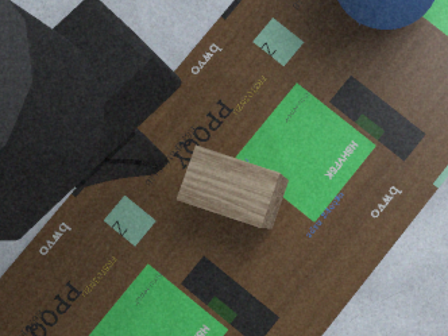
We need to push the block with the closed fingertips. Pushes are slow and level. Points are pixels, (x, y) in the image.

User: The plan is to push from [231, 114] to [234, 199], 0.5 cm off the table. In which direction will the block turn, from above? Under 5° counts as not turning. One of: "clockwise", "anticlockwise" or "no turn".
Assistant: anticlockwise
